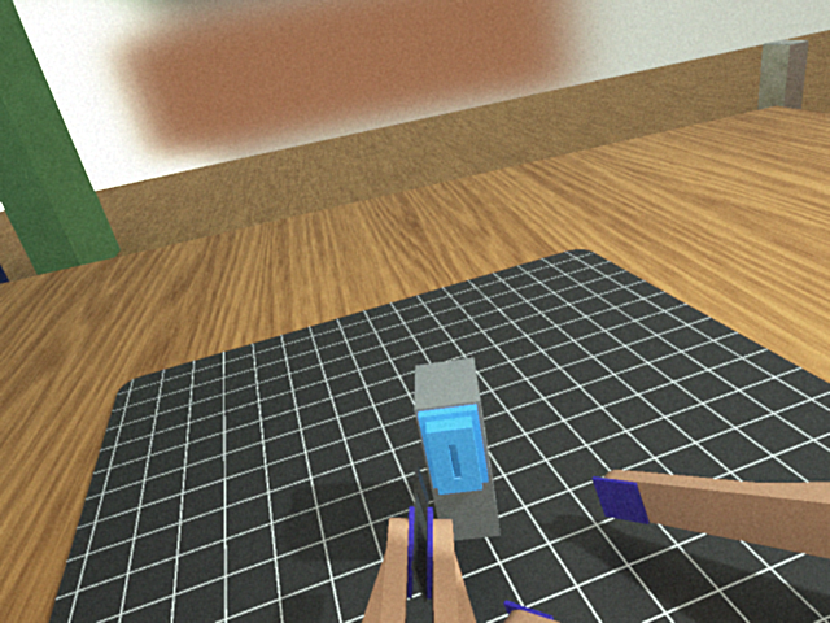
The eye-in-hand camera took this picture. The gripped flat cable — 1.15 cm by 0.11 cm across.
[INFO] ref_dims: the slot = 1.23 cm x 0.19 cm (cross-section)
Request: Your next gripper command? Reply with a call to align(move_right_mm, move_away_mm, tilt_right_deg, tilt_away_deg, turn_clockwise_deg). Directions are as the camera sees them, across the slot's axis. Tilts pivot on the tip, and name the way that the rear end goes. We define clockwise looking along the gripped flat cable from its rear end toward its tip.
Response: align(9.5, 2.8, 0, 1, 4)
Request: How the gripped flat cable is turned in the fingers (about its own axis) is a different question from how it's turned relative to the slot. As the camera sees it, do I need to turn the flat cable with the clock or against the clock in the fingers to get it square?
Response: with
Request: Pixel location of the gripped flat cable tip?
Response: (421, 482)
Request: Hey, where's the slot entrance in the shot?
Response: (455, 462)
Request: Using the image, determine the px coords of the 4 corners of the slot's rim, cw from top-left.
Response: (448, 446), (455, 445), (461, 477), (454, 478)
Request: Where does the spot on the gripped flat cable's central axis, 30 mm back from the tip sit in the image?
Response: (419, 575)
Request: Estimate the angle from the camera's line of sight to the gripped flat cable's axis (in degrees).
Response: 42°
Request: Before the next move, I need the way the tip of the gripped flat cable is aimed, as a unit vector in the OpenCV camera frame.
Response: [0.03, -0.44, 0.90]
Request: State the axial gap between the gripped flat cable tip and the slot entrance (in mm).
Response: 11.1 mm
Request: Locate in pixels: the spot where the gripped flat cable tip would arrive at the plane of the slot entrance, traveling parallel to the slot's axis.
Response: (422, 455)
